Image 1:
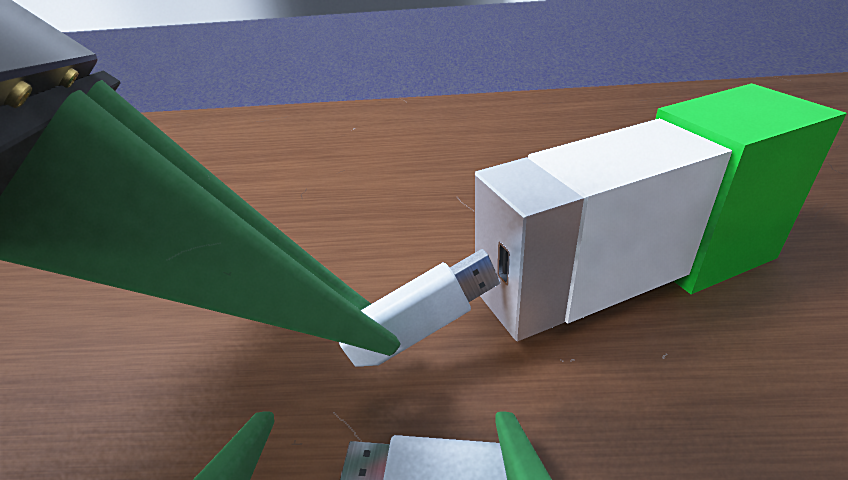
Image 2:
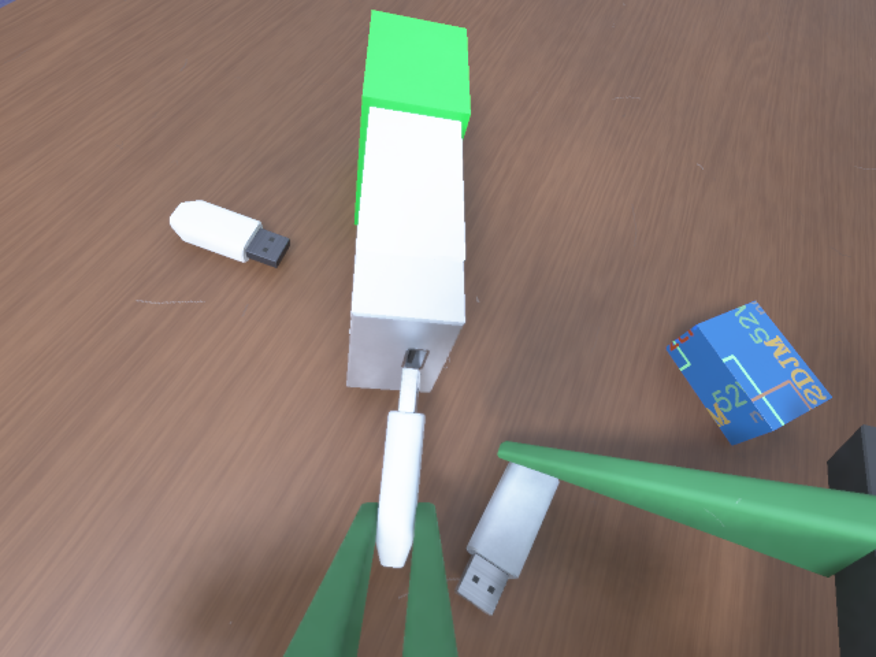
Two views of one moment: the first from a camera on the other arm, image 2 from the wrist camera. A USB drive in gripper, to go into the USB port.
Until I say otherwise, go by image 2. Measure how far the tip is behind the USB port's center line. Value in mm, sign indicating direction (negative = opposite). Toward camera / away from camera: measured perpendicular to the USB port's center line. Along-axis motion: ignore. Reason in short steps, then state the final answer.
Image 2: tip at (411, 370), USB port at (415, 359)
Image 1: tip at (491, 265), USB port at (503, 263)
Let g be the gap along the axis, d the offset away from image 2's camera, and s the offset to the right in image 2
s ≈ -0.8 mm
In image 2 it looks 3.2 mm out along the axis: 0.91 g + 0.42 d = 3.2
In image 1 it looks -0.6 mm across the axis (down is positive): 0.8 d + 0.6 s = -0.6
Solving: g = 3.6 mm, d = -0.2 mm
Answer: -0.2
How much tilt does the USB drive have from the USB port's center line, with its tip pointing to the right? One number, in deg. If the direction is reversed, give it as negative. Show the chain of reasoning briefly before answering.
Tip at (411, 370)
50 mm back along its center line: (393, 557)
If it were straight, that would be at (406, 564)
The difference has a component of 13.9 px to the left
At about 3.98 px/mm, that's 13.9 / 3.98 = 3.5 mm
Its rear end leans asin(3.5 / 50) = 4° that way, so its tip points to the right
Answer: +4
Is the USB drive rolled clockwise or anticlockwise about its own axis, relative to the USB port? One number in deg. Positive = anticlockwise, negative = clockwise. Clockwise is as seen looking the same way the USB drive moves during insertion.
+11
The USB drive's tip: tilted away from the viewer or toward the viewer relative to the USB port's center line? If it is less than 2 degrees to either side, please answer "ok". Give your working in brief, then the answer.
If it were straight, the USB drive would be seen about 67° from end-on
It's seen about 84° from end-on
Its rear end leans 84 - 67 = 17° away from the viewer, so its tip points toward the viewer
Answer: toward
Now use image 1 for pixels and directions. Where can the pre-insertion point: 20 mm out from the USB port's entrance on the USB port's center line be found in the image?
(444, 284)
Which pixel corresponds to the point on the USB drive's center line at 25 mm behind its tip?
(421, 307)
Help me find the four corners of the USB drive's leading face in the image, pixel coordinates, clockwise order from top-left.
(482, 248), (488, 254), (501, 283), (495, 276)
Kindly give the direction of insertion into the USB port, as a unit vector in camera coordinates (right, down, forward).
[0.91, -0.29, 0.29]
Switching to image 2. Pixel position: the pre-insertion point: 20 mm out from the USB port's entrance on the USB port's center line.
(413, 426)
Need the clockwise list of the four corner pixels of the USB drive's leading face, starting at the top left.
(402, 367), (418, 368), (420, 373), (405, 372)
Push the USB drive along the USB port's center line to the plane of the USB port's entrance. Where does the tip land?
(412, 359)
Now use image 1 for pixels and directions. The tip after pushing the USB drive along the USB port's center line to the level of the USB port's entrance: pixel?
(502, 262)
